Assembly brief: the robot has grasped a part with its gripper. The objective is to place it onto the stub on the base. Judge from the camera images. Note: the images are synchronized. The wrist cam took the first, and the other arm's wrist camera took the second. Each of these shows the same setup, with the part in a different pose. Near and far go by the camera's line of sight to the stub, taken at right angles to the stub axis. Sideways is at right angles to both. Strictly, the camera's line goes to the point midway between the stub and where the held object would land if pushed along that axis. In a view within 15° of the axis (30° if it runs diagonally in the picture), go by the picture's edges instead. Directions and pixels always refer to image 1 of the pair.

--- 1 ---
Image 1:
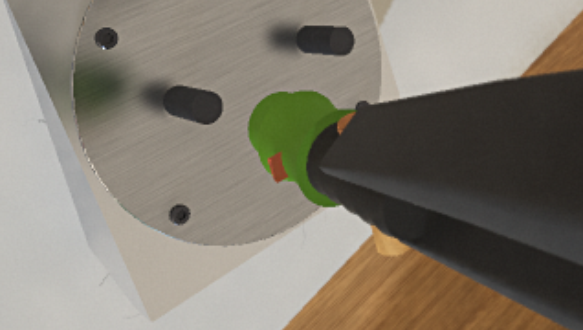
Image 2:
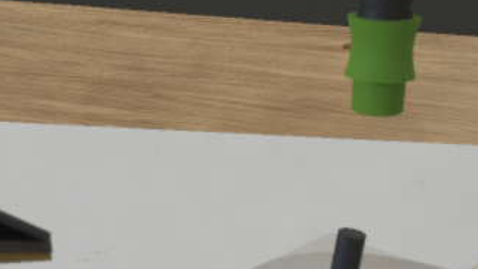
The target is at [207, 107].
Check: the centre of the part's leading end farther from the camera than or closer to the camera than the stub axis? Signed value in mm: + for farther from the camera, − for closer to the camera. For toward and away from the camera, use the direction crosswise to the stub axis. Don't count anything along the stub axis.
-0.4
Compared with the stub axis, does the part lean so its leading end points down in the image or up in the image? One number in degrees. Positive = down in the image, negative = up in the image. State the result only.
-8
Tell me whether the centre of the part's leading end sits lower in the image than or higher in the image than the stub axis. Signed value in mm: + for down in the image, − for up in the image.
-0.2
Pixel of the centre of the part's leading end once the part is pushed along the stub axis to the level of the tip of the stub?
[206, 106]

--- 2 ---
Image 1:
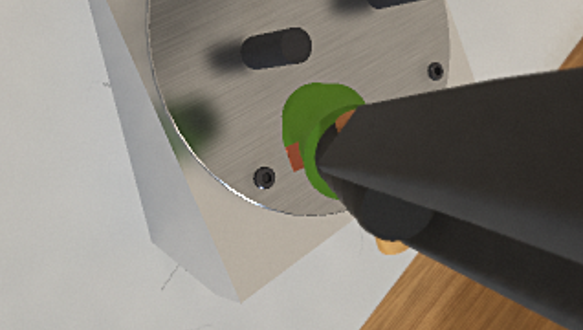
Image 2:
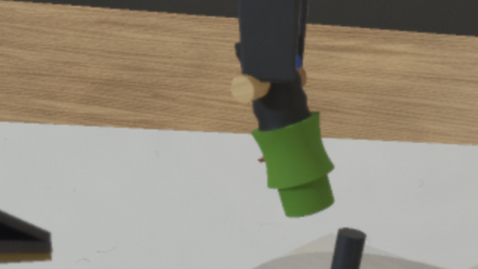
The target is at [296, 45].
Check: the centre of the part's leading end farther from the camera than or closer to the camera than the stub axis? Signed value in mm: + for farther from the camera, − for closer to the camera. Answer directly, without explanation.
-3.7
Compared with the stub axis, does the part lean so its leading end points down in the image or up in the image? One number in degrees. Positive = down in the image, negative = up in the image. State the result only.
-17
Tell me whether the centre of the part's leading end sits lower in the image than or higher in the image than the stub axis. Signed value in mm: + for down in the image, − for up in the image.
18.8
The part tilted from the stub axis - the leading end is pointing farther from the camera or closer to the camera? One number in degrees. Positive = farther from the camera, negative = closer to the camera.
19
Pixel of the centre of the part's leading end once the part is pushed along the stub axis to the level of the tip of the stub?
[293, 114]

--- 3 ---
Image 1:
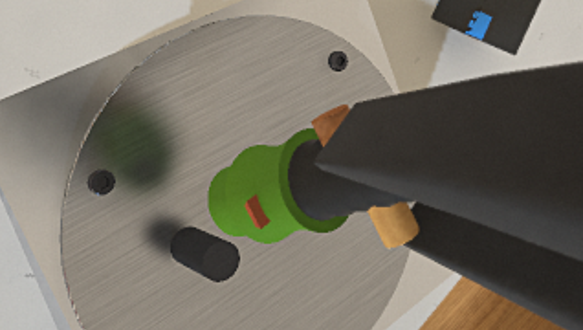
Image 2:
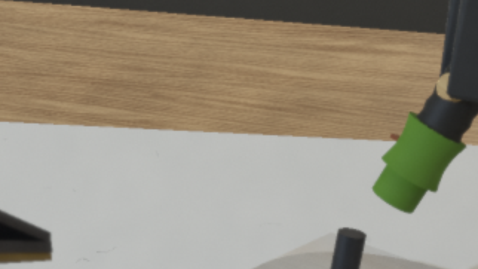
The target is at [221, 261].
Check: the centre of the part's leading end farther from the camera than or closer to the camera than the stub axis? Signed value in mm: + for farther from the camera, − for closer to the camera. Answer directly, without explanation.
-8.6
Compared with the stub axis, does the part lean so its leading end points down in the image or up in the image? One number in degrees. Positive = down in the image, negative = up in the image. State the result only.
20
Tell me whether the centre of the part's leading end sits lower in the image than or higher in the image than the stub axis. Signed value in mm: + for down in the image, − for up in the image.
-14.7
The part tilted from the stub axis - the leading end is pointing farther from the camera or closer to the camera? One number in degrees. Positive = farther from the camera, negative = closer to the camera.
-5
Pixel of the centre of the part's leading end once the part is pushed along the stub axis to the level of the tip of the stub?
[218, 195]
